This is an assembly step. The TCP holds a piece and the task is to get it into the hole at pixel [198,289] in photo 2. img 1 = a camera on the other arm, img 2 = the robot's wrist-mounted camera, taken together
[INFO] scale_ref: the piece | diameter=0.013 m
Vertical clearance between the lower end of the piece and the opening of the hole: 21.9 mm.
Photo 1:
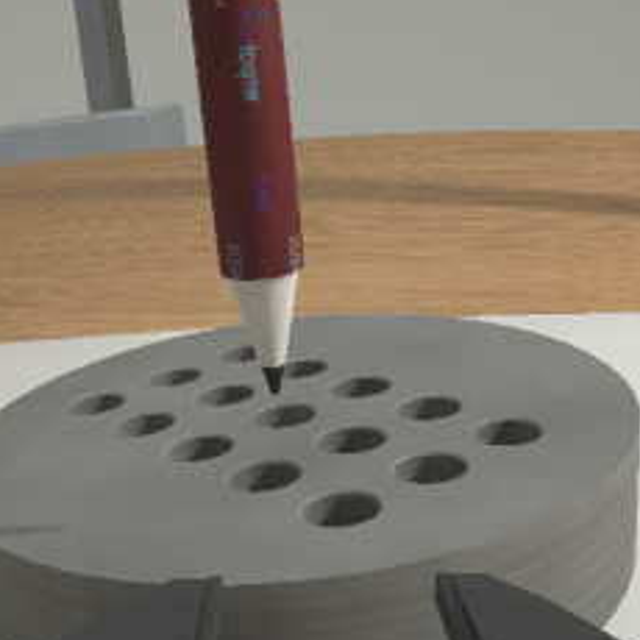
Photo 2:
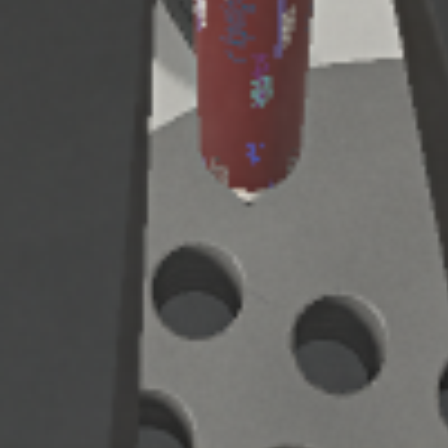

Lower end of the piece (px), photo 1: [275, 393]
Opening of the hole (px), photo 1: [340, 507]
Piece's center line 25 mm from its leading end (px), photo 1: [259, 242]
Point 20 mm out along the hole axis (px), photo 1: [329, 396]
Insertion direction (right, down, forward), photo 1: [0.11, 0.89, 0.44]
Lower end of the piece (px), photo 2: [249, 200]
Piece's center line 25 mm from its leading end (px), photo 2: [250, 128]
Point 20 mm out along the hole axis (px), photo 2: [201, 247]
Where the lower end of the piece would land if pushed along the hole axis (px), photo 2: [242, 248]
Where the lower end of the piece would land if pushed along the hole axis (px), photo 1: [289, 516]

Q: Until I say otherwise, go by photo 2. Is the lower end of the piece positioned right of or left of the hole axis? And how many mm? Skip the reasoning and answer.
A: Right, 6 mm

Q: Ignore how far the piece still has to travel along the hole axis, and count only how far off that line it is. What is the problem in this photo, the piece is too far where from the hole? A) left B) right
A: B

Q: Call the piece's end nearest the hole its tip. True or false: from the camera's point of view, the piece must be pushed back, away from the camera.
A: False

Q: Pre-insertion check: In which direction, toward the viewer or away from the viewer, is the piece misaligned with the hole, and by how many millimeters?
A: Away from the viewer, 6 mm

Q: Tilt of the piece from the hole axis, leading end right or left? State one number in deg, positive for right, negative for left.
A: 2

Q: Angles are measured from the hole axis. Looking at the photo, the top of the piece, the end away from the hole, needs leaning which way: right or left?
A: right
